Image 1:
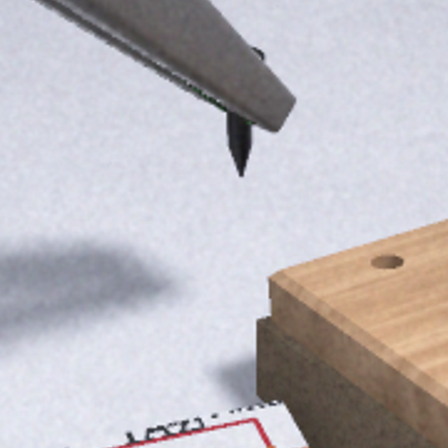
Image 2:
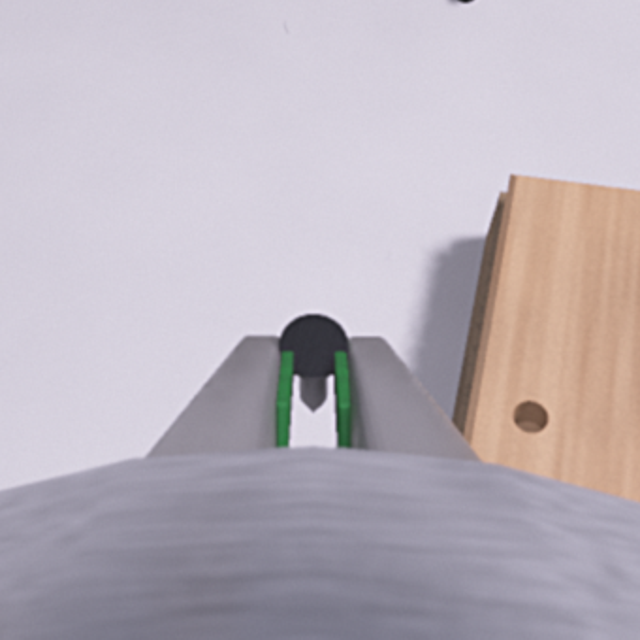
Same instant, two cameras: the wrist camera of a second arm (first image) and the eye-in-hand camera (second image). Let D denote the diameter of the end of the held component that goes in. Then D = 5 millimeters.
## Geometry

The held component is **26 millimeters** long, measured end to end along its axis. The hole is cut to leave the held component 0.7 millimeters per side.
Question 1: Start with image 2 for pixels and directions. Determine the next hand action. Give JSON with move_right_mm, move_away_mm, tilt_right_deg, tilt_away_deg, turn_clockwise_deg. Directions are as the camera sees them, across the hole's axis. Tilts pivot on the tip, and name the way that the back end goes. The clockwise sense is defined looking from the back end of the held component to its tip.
{"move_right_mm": 38.3, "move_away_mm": 1.3, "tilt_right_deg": -7, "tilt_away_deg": 3, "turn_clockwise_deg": 0}
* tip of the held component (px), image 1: [241, 176]
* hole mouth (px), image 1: [387, 262]
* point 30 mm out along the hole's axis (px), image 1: [381, 111]
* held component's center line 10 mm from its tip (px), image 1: [239, 132]
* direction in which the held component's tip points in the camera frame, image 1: [0.00, 0.83, 0.55]
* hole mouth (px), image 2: [530, 416]
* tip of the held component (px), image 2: [313, 411]
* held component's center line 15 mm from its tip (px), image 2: [313, 375]
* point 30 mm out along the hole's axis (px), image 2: [541, 331]
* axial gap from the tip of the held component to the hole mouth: 8.1 mm
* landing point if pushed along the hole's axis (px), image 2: [318, 430]
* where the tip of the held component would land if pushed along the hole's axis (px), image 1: [244, 213]
